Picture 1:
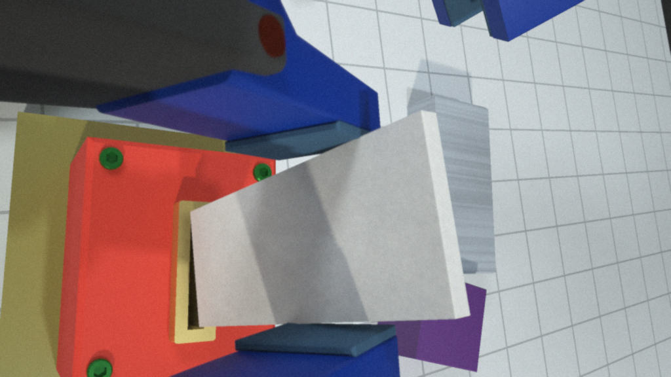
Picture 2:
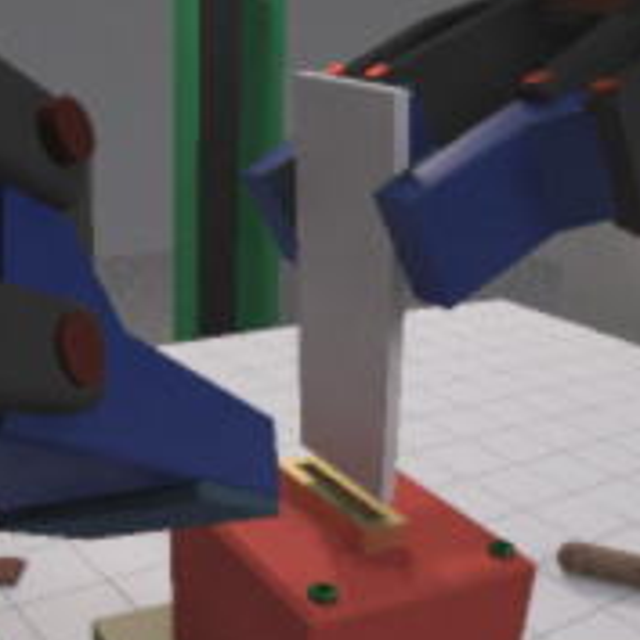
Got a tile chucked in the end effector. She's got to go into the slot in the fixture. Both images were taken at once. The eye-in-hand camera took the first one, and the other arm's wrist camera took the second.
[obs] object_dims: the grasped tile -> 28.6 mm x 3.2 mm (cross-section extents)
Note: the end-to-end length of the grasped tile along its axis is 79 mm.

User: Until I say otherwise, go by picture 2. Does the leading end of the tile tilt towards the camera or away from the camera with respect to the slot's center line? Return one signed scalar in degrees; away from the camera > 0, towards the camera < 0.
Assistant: +8
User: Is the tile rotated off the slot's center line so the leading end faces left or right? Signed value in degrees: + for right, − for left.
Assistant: +2
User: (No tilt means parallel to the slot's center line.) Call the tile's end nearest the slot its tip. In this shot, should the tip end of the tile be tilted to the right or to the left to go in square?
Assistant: It should be tilted to the left.
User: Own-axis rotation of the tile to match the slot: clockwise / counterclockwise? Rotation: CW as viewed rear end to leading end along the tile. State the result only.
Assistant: clockwise
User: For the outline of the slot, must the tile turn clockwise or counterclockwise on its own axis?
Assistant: clockwise
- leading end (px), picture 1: (200, 267)
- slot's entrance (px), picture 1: (197, 270)
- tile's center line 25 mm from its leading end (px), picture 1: (249, 256)
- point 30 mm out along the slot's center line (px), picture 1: (242, 269)
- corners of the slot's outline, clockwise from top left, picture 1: (190, 212), (206, 213), (204, 328), (187, 330)
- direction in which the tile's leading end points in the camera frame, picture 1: [-0.62, 0.22, 0.75]
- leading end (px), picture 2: (344, 471)
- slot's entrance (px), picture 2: (338, 489)
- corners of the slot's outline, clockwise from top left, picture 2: (294, 464), (311, 461), (387, 517), (369, 521)
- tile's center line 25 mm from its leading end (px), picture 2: (347, 360)
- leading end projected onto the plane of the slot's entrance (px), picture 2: (343, 490)
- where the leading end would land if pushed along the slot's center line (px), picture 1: (194, 267)
